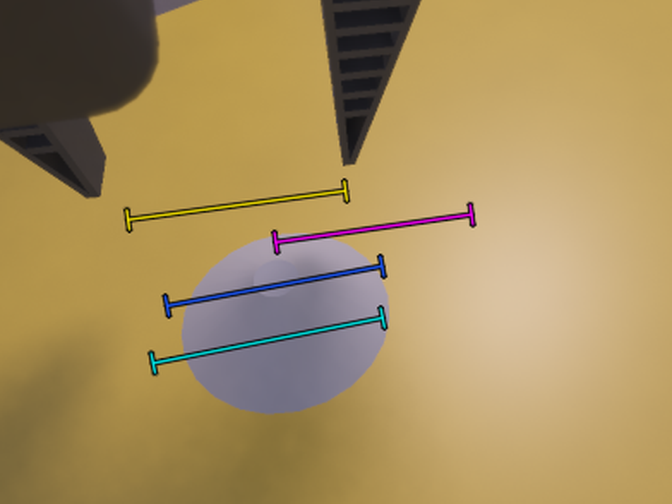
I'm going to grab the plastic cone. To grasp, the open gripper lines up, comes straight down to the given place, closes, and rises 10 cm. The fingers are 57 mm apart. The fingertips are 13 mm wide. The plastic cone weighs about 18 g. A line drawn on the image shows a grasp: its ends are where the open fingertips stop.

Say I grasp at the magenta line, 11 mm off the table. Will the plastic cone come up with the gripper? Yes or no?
No
